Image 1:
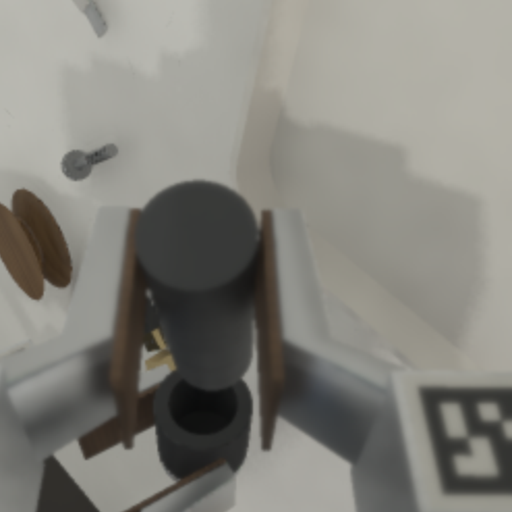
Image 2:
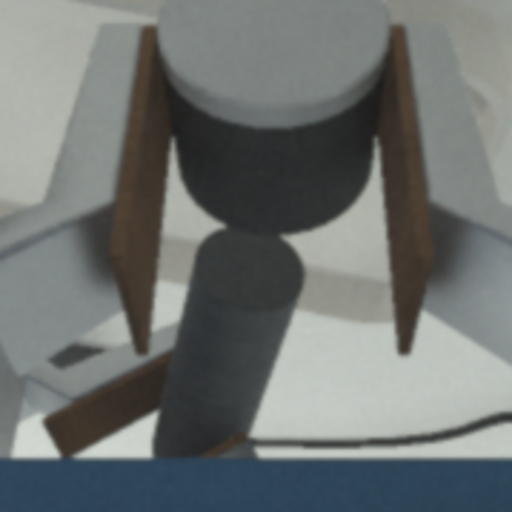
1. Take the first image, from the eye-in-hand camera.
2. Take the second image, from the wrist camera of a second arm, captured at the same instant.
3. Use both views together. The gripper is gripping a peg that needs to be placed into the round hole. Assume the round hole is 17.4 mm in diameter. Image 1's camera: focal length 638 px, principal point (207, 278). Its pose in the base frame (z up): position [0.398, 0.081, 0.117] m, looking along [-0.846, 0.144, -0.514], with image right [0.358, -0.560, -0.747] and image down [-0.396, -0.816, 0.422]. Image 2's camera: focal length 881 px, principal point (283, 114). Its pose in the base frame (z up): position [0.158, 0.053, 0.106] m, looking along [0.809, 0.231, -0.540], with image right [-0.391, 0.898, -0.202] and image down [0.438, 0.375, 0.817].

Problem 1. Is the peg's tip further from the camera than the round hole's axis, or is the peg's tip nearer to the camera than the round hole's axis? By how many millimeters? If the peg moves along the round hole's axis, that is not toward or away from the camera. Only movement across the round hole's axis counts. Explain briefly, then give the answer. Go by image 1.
Image 1: leading end at (212, 350), round hole at (203, 403)
Image 2: leading end at (250, 266), round hole at (275, 154)
Let g be the gap along the axis, d the offset away from image 1's camera, and s the offset to the right in image 1
s ≈ 1.9 mm
In image 1 it looks 10.9 mm out along the axis: 0.5 g + 0.87 d - 0.01 s = 10.9
In image 2 it looks 17.0 mm out along the axis: 0.6 g - 0.39 d - 0.69 s = 17.0
Solving: g = 28.2 mm, d = -3.6 mm
Final answer: 3.6 mm nearer
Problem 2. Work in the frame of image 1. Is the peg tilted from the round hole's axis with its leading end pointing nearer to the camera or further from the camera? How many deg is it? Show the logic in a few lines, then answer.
If it were straight, the peg would be seen about 34° from end-on
It's seen about 18° from end-on
Its rear end leans 34 - 18 = 16° nearer to the camera, so its leading end points further from the camera
Final answer: 16° further
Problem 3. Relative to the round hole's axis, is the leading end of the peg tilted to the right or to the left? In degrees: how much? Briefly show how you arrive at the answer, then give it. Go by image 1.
Leading end at (212, 350)
50 mm back along its center line: (196, 239)
If it were straight, that would be at (217, 162)
The difference has a component of 19.3 px to the left
At about 6.84 px/mm, that's 19.3 / 6.84 = 2.8 mm
Its rear end leans asin(2.8 / 50) = 3° that way, so its leading end points to the right
Final answer: 3° right
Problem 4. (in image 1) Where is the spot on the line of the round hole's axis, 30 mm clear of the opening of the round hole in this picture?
(203, 331)
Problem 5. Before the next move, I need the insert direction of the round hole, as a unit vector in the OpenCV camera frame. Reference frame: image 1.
[-0.01, 0.65, 0.76]
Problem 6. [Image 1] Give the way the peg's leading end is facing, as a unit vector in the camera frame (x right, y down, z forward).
[0.05, 0.41, 0.91]
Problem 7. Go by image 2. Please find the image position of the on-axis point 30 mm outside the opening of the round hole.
(276, 272)
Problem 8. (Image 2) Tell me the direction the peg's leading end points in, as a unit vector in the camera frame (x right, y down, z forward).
[0.22, -0.76, -0.61]
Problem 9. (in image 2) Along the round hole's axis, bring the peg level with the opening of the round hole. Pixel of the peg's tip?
(244, 154)
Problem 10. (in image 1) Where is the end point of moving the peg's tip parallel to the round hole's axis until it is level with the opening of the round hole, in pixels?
(210, 415)
